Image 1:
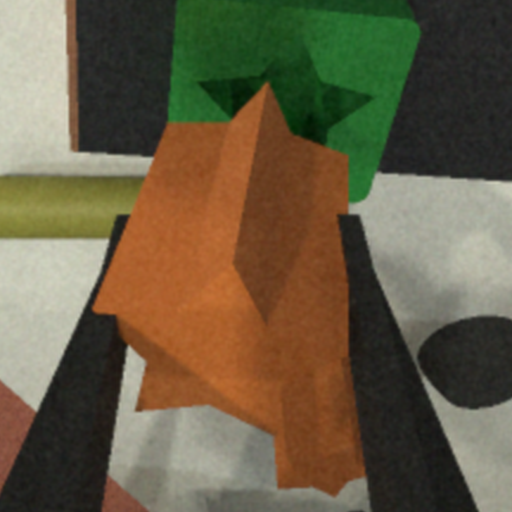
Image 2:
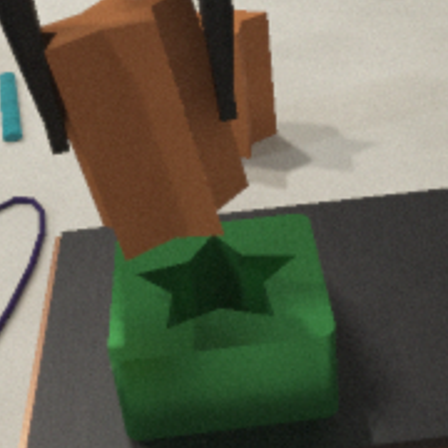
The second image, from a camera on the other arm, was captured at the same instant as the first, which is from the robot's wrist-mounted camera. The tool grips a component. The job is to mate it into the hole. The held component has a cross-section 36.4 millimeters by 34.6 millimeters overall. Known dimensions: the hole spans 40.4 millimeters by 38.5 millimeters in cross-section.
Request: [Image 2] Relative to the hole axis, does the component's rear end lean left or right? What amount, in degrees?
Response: 9.6 degrees left
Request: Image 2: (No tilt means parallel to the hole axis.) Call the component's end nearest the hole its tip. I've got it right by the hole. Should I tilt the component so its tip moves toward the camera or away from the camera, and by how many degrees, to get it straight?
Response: Tip away from the camera, 5.2°
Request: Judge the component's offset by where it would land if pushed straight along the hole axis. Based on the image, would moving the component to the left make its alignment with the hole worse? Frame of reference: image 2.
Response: Yes
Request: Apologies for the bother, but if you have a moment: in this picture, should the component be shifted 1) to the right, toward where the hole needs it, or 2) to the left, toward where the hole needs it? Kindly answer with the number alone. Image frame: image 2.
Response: 1
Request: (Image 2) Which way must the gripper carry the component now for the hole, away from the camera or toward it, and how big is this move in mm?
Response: Toward the camera, 1 mm.
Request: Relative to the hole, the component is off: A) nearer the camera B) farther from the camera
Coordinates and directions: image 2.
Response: B
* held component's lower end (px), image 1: [254, 163]
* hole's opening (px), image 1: [283, 113]
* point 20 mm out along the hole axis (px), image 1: [291, 173]
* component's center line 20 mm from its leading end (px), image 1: [241, 228]
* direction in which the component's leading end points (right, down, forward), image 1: [0.09, -0.53, 0.85]
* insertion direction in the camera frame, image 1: [-0.07, -0.62, 0.79]
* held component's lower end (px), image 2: [175, 216]
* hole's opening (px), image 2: [217, 279]
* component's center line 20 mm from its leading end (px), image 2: [148, 139]
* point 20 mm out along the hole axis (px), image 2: [207, 209]
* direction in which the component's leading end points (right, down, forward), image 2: [0.25, 0.83, 0.49]
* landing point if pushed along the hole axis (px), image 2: [185, 281]
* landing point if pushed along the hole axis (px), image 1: [250, 107]
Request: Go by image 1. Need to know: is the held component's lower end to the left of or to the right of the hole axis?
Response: left
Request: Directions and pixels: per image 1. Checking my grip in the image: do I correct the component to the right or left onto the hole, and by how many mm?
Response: Right, 7 mm
